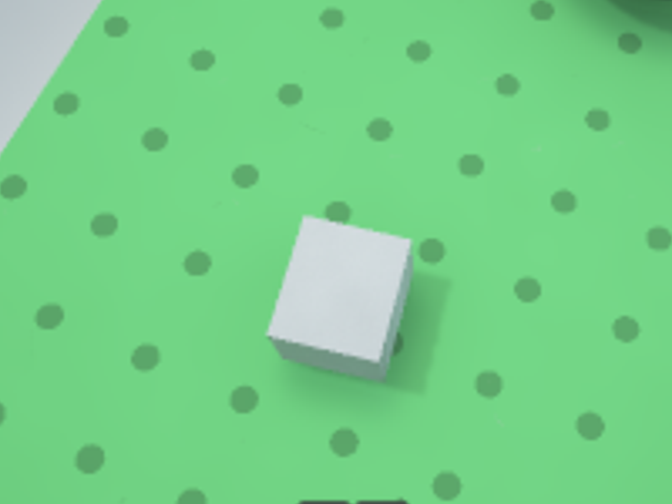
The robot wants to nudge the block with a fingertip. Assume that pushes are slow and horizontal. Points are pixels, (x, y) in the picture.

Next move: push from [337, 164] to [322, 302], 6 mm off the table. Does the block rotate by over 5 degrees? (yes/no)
yes
